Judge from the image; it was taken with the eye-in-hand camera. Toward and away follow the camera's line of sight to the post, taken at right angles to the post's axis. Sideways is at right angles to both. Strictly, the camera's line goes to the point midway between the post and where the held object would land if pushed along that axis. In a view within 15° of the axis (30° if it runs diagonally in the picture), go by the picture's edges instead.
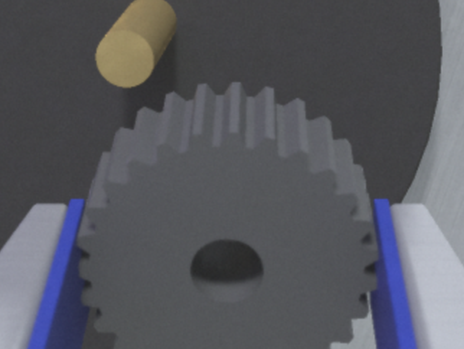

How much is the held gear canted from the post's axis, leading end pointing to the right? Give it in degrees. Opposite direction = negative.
-7
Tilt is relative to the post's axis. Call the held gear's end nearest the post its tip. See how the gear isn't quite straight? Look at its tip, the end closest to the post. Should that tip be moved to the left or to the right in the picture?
Right
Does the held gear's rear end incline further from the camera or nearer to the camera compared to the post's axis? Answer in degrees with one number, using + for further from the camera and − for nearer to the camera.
3
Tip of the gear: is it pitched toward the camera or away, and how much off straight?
Toward, 3°
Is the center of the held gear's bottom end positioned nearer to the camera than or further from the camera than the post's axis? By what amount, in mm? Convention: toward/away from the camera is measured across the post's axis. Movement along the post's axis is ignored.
7.9 mm further
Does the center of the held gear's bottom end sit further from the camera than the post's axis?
Yes
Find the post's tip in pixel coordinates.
(124, 59)
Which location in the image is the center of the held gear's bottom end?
(229, 211)
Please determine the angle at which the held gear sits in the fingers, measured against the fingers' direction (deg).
0
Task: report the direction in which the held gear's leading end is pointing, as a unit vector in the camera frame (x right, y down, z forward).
[0.00, -0.46, 0.89]
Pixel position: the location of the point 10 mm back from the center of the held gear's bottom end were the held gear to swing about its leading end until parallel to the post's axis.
(220, 243)
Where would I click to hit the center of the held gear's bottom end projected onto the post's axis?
(103, 89)
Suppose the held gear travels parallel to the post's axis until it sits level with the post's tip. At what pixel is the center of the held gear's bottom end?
(240, 173)
